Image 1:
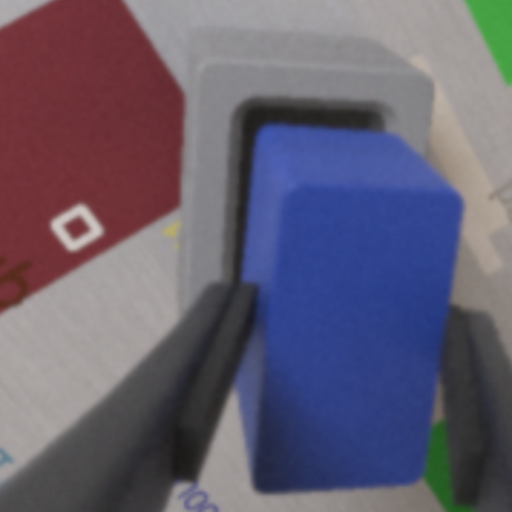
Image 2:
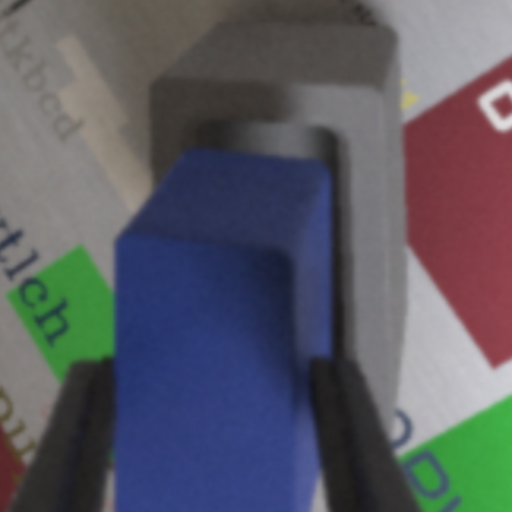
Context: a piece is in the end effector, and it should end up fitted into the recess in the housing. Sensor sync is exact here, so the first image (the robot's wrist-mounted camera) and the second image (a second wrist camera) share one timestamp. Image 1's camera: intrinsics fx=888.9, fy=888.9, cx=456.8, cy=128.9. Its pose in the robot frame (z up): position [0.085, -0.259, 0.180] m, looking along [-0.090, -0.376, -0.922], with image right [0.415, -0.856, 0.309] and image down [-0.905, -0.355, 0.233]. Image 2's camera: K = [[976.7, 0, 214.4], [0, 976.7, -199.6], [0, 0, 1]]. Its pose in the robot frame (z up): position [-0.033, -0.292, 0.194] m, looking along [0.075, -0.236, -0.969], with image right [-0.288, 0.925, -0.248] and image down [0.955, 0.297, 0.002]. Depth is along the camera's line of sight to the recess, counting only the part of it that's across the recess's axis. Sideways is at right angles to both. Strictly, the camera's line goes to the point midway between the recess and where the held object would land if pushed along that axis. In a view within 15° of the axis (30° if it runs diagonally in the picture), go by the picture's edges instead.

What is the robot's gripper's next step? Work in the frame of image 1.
It's lined up and straight, so push it straight in.
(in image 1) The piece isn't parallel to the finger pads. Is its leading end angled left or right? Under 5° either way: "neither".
Left
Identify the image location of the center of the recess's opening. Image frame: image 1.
(309, 234)
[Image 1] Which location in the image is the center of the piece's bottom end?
(318, 257)
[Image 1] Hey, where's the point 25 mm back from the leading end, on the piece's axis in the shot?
(350, 328)
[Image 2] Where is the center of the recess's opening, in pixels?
(266, 258)
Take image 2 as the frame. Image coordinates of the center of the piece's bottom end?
(253, 290)
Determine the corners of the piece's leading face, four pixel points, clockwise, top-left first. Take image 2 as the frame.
(180, 145), (329, 159), (329, 439), (180, 415)
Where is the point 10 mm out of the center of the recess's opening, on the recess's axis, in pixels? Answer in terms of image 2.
(253, 288)
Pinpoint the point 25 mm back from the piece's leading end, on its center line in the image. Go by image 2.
(211, 387)
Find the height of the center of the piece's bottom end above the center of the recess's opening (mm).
10.3 mm
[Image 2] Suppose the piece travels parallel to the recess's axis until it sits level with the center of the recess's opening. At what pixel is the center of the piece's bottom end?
(267, 258)
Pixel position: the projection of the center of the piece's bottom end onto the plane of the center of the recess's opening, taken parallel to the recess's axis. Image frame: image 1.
(308, 234)
